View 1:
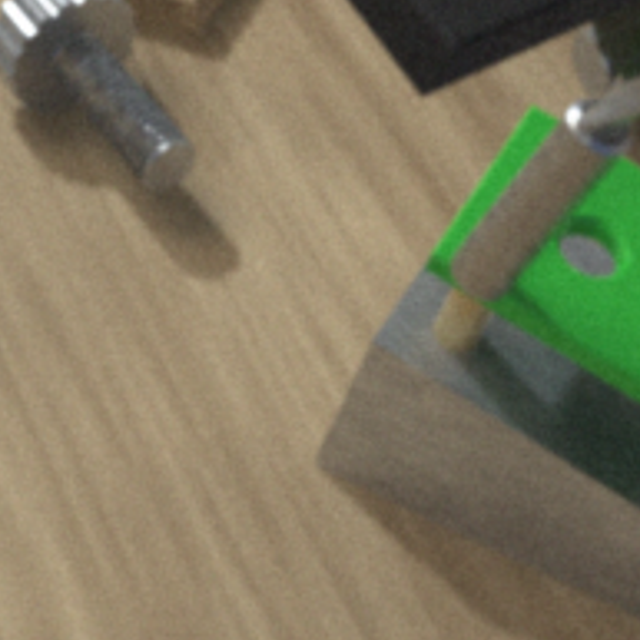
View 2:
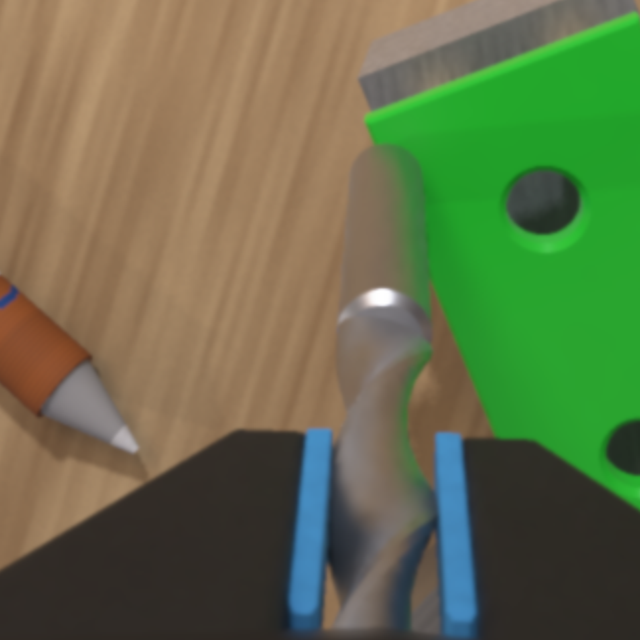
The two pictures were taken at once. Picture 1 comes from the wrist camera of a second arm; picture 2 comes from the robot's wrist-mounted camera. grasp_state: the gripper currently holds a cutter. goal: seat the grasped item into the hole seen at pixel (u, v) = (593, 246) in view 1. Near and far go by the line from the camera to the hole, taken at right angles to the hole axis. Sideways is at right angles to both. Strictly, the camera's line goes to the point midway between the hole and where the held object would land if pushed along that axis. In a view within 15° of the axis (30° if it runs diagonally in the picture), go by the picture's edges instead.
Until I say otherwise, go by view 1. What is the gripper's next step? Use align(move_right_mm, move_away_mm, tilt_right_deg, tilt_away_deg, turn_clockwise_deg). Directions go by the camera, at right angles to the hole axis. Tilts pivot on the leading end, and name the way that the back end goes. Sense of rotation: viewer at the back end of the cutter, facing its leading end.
align(8.8, 11.7, -7, 0, 0)
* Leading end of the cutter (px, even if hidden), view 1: (478, 276)
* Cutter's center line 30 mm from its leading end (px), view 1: (607, 118)
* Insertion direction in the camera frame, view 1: [-0.16, 0.69, 0.71]
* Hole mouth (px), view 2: (544, 209)
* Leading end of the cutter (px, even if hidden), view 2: (386, 174)
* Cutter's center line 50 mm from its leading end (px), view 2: (382, 539)
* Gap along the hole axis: 0.5 mm
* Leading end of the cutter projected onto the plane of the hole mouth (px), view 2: (386, 173)
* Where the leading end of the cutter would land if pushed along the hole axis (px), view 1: (476, 278)
